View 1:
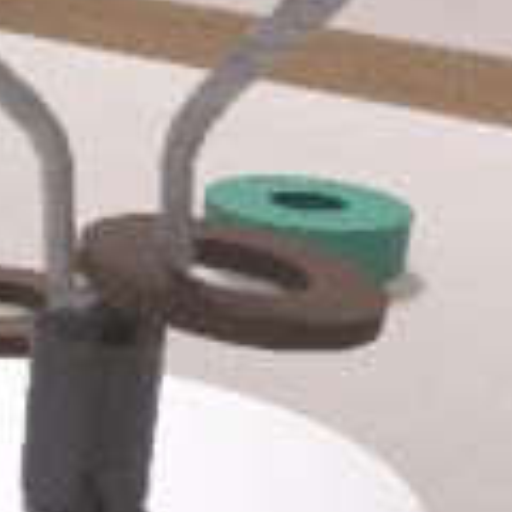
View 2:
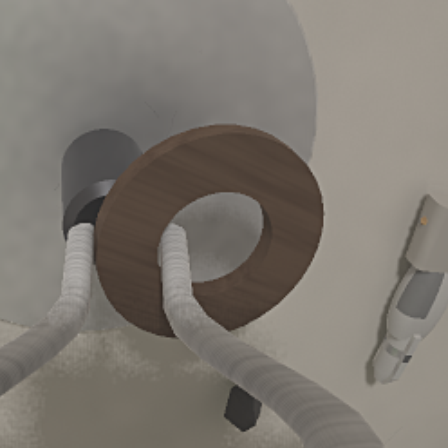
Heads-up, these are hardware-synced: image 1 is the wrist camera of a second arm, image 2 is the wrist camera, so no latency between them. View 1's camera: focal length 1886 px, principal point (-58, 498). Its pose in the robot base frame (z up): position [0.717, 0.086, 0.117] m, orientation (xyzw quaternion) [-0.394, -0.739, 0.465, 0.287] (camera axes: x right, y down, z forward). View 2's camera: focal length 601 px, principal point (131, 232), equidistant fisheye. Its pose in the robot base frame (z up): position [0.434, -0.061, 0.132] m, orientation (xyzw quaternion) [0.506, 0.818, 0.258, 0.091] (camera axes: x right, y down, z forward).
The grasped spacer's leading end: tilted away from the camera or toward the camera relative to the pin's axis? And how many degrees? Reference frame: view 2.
toward, 3°

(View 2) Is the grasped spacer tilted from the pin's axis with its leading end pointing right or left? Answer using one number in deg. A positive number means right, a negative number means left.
-6

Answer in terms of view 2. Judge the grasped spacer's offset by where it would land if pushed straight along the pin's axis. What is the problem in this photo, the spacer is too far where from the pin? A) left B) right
B

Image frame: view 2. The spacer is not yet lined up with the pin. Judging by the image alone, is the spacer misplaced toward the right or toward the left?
Toward the right

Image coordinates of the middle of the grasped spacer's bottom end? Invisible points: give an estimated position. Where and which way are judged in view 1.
(227, 293)

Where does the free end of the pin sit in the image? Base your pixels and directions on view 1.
(101, 310)

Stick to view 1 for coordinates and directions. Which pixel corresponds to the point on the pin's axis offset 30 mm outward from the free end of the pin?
(121, 101)

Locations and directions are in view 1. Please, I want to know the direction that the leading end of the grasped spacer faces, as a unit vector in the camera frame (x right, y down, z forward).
[-0.16, 0.89, 0.42]

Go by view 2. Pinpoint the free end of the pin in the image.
(113, 230)

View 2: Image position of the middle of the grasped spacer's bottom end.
(208, 234)

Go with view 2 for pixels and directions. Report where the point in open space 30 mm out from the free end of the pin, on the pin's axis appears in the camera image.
(130, 333)

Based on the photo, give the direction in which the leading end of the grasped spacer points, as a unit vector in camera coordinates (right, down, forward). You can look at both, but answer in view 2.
[-0.22, -0.52, 0.83]

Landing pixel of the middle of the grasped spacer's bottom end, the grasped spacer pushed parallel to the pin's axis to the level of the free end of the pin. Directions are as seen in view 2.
(204, 224)

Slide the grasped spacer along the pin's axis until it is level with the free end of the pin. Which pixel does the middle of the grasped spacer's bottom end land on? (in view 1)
(224, 318)
